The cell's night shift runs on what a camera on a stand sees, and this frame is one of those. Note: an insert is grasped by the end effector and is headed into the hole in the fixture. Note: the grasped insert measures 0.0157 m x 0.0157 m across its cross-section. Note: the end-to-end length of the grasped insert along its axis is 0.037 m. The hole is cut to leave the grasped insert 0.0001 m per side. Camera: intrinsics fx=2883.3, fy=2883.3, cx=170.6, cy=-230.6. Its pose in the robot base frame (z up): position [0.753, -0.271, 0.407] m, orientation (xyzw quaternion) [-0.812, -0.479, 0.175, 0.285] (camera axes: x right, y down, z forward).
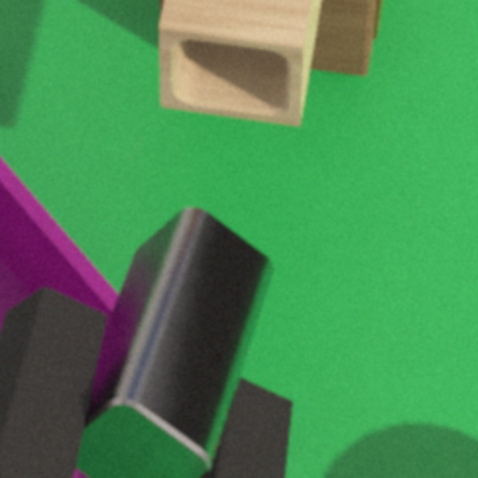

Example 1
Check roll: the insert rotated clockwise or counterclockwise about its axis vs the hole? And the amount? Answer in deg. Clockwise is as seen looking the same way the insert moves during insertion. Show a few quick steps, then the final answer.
Across its tip, its midline runs from (162, 229) to (246, 291)
Matched to the hole, that would run from (152, 249) to (256, 271)
So it's rolled about 33° clockwise
Answer: clockwise, 33°
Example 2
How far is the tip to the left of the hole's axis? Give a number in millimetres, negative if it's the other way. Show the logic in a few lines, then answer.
Tip at (204, 260), hole at (230, 78)
Gap along the axis ≈ 30.6 mm
Pushed straight in, it lands at (239, 73)
Its miss has a component of 7.9 px right
Scale that way ≈ 7.01 px/mm
Offset = 7.9 / 7.01 = 1.1 mm
Answer: -1.1
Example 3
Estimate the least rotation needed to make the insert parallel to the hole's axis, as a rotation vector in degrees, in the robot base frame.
[11, 14, 5]
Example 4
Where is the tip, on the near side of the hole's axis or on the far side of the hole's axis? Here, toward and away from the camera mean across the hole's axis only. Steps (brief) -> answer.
Tip at (204, 260), hole at (230, 78)
Gap along the axis ≈ 30.6 mm
Pushed straight in, it lands at (239, 73)
Its miss has a component of 6.2 px to the near side
Scale that way ≈ 3.79 px/mm
Offset = 6.2 / 3.79 = 1.6 mm
Answer: near side
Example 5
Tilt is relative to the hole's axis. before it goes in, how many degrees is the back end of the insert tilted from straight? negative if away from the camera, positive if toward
+17°
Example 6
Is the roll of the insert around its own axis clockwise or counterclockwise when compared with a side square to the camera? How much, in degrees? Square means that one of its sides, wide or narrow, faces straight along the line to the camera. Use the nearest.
clockwise, 22°
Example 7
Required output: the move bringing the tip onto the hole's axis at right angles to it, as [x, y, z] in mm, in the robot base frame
[-0.8, -1.0, -1.5]
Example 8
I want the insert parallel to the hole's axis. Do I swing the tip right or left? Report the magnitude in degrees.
left, 6°
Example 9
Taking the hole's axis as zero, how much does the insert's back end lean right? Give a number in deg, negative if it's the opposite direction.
-6
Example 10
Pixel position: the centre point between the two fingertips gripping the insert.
(150, 357)
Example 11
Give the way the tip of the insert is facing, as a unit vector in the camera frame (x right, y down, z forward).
[0.24, -0.53, 0.81]
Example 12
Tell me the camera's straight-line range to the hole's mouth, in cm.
41.5 cm
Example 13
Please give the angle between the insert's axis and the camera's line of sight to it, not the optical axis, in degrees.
44°
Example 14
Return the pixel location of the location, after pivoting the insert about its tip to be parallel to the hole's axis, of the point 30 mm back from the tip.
(166, 462)
